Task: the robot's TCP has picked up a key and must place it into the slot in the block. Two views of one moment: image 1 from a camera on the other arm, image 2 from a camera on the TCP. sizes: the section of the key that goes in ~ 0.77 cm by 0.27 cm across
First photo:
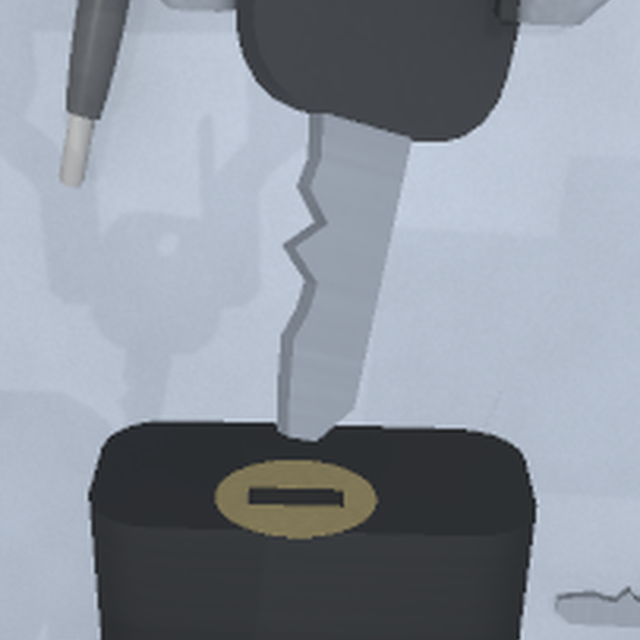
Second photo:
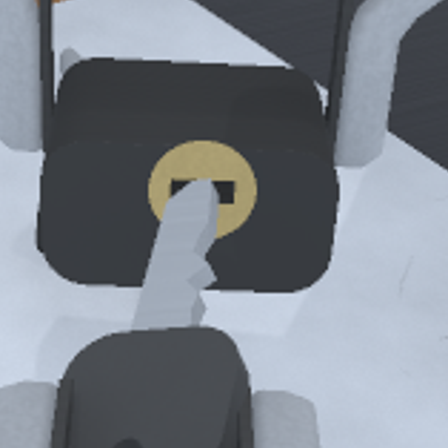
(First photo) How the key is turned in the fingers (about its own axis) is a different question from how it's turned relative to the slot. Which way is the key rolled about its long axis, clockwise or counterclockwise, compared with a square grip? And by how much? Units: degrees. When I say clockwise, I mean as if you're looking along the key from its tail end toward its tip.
23 degrees counterclockwise
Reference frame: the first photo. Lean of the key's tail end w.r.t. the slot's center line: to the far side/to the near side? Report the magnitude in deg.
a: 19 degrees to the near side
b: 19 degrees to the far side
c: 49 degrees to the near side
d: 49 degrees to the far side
b
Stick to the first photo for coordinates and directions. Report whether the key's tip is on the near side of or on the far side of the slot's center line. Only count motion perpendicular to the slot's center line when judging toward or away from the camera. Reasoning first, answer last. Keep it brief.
The first photo: tip at [296, 436], slot at [296, 497]
The second photo: tip at [205, 187], slot at [202, 191]
Let g be the gap along the axis, d the offset away from the first photo's camera, and s the offset to the right in the first photo
s ≈ -0.1 mm
In the first photo it looks 4.8 mm out along the axis: 0.88 g + 0.47 d = 4.8
In the second photo it looks -0.4 mm out along the axis: 0.45 g + 0.89 d - 0.05 s = -0.4
Solving: g = 7.8 mm, d = -4.4 mm
Answer: Near side
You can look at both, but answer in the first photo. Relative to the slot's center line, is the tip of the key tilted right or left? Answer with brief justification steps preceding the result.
Tip at [296, 436]
30 mm back along its center line: [379, 25]
If it were straight, that would be at [302, 16]
The difference has a component of 81.0 px right
At about 14.45 px/mm, that's 81.0 / 14.45 = 5.6 mm
Its tail end leans asin(5.6 / 30) = 11° that way, so its tip points left
Answer: Left
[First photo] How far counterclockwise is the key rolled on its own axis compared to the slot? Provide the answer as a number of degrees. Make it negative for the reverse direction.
+21
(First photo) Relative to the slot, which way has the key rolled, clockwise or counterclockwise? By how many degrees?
21 degrees counterclockwise
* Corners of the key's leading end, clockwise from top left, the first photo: [276, 430], [303, 435], [315, 441], [289, 436]
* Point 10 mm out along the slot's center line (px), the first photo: [297, 386]
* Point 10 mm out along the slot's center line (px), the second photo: [203, 230]
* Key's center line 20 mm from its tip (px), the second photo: [171, 316]
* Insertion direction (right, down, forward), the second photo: [-0.02, -0.63, 0.78]
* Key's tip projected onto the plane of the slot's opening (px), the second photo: [204, 159]
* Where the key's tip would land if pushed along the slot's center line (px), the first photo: [294, 522]
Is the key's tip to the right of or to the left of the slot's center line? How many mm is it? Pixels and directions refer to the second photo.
0.3 mm right
